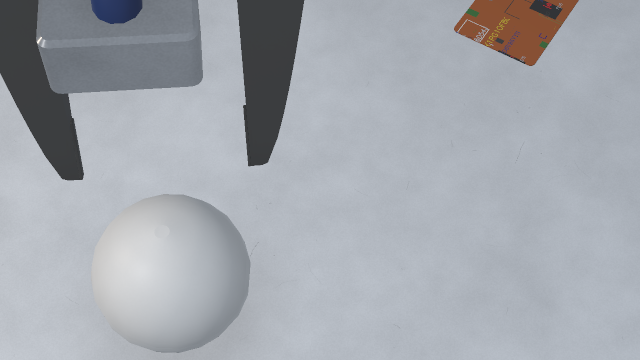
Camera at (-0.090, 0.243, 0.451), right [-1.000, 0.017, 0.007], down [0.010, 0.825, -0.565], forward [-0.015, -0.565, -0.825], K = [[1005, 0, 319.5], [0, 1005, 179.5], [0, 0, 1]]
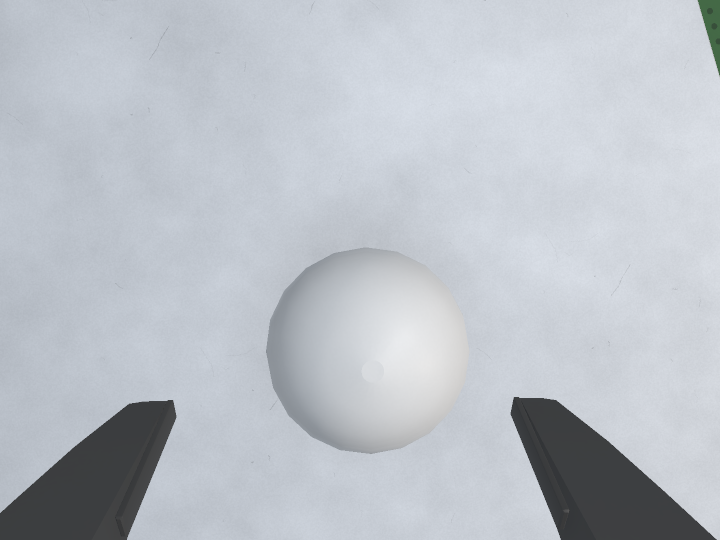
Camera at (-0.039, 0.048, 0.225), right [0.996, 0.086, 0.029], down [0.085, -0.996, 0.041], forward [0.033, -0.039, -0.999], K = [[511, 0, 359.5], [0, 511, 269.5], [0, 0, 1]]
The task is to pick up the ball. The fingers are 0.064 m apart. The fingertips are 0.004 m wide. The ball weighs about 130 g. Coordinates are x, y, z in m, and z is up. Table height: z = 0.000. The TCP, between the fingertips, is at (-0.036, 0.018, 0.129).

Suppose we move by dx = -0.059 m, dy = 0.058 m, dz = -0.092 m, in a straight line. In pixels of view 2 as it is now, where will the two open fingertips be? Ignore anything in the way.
(105, 158) and (283, 159)

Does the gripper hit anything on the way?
No.

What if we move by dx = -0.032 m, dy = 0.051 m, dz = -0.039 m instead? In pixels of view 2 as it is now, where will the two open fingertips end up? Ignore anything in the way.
(116, 158) and (362, 160)

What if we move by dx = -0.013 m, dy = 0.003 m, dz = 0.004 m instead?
(94, 393) and (448, 391)
